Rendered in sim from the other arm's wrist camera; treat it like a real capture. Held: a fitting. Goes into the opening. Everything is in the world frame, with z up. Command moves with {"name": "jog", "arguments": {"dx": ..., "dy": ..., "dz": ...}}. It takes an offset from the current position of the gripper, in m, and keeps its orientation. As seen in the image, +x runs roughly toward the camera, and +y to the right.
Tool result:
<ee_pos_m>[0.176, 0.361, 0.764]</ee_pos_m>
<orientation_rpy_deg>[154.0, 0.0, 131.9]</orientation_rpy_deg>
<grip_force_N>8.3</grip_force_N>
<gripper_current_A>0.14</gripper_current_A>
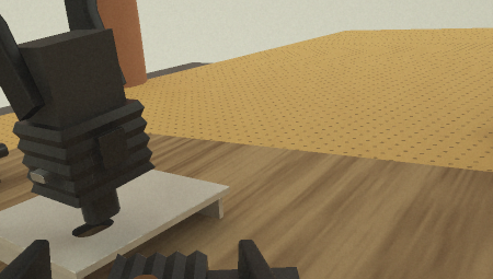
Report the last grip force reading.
8.3 N

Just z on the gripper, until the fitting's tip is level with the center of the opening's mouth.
{"name": "jog", "arguments": {"dx": 0.000, "dy": 0.000, "dz": -0.008}}
